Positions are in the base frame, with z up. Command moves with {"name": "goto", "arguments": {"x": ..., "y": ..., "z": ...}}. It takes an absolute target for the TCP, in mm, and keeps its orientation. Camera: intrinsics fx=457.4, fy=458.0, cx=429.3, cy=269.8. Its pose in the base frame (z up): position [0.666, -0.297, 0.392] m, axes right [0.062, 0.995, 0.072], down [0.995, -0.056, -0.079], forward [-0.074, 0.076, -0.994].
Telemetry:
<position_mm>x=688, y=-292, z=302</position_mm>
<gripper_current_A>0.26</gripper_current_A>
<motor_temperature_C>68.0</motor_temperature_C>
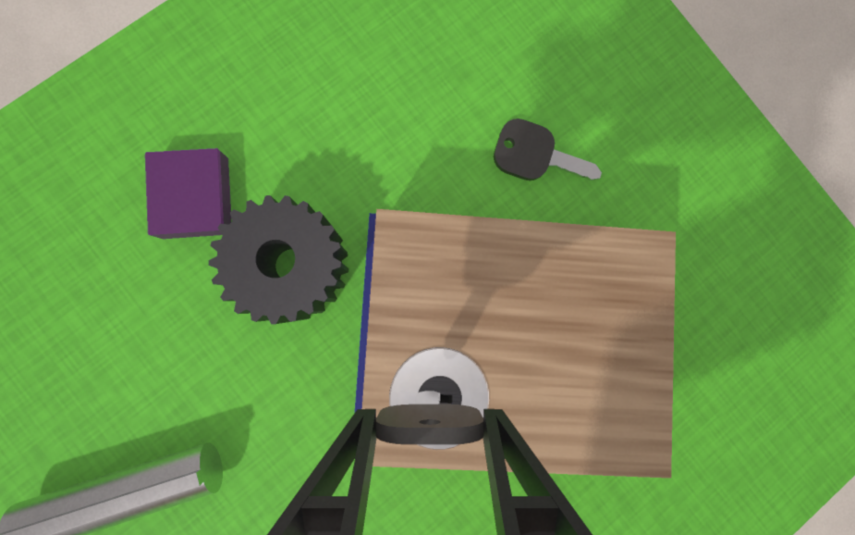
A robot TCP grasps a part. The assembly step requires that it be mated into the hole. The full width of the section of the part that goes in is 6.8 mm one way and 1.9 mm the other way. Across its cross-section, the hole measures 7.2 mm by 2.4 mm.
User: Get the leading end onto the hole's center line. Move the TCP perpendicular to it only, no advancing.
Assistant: {"name": "goto", "arguments": {"x": 691, "y": -289, "z": 302}}

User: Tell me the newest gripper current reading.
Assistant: 0.26 A
